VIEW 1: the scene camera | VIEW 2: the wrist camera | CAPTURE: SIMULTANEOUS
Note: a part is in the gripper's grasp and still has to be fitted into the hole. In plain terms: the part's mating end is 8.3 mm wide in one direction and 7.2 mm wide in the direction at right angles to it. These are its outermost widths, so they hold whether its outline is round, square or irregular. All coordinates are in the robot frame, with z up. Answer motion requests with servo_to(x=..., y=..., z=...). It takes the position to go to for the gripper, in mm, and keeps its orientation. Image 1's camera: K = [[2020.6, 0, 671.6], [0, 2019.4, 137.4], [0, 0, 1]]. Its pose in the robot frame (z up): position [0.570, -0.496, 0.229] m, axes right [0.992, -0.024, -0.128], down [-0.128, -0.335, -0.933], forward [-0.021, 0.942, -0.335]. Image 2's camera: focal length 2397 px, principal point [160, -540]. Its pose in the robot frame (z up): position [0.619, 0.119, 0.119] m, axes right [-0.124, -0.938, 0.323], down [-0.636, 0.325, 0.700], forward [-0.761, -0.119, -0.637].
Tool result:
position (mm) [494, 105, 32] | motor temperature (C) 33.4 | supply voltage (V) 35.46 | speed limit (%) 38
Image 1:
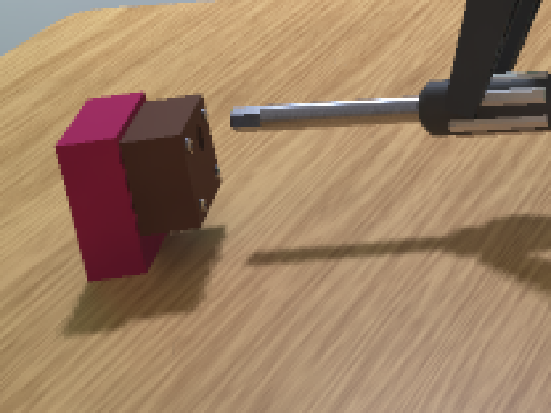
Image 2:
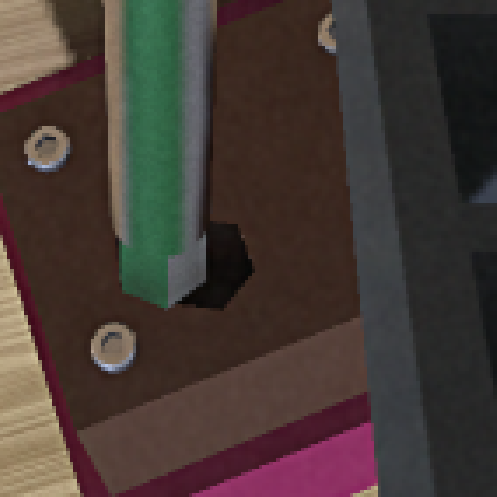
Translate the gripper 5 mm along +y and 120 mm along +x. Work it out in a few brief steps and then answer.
Now at [494, 105, 32]
Move by [120, 5, 0]
x: 494 + 120 = 614
y: 105 + 5 = 110
z: 32 + 0 = 32
Final answer: servo_to(x=614, y=110, z=32)
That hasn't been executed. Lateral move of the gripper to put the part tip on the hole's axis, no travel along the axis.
servo_to(x=494, y=101, z=29)
